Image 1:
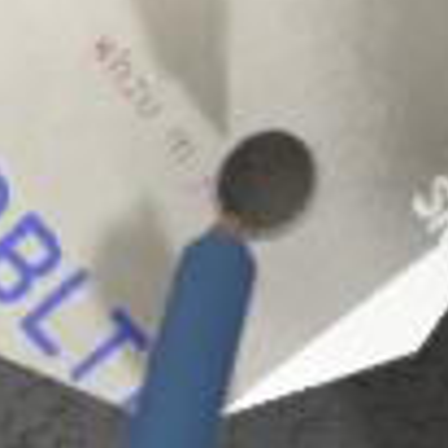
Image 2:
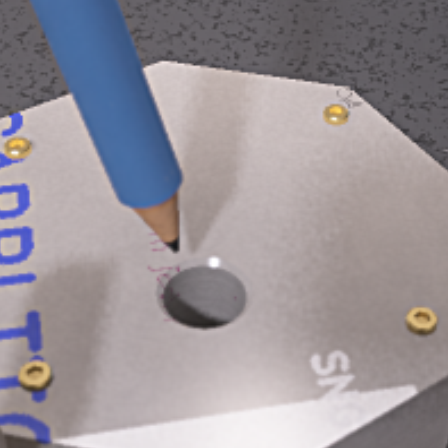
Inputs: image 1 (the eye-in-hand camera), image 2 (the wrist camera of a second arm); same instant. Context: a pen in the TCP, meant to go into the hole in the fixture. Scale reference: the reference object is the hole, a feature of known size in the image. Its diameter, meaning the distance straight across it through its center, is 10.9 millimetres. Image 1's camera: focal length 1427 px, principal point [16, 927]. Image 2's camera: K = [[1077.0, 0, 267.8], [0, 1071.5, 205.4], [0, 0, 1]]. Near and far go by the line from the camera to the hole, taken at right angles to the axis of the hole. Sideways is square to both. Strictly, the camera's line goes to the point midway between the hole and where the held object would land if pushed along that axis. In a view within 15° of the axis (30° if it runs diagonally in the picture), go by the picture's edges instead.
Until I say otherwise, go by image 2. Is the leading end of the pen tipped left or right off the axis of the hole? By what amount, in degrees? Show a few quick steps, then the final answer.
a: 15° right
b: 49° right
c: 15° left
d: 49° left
Leading end at [176, 250]
30 mm back along its center line: [98, 60]
If it were straight, that would be at [172, 58]
The difference has a component of 74.2 px left
At about 9.29 px/mm, that's 74.2 / 9.29 = 8.0 mm
Its tail end leans asin(8.0 / 30) = 15° that way, so its leading end points right
=> a
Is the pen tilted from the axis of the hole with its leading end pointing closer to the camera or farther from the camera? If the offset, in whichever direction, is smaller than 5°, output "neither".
neither
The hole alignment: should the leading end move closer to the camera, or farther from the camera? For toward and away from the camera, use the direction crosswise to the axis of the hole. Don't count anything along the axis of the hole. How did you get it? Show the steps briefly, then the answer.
Image 2: leading end at [176, 250], hole at [204, 292]
Image 1: leading end at [233, 208], hole at [267, 185]
Let g be the gap along the axis, d the offset away from image 2's camera, and s the offset to the right in image 2
s ≈ -3.6 mm
In image 2 it looks 5.3 mm out along the axis: 0.66 g + 0.75 d + 0.01 s = 5.3
In image 1 it looks 0.9 mm out along the axis: 0.44 g - 0.88 d - 0.18 s = 0.9
Solving: g = 5.4 mm, d = 2.4 mm
=> Closer
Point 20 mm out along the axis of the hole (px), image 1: [290, 275]
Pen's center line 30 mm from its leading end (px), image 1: [186, 383]
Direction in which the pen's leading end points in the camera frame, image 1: [0.23, -0.82, 0.51]
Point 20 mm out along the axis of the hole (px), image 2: [205, 178]
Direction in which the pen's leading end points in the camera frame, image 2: [0.23, 0.72, 0.65]
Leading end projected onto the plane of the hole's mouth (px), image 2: [176, 279]
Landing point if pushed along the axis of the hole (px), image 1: [228, 185]
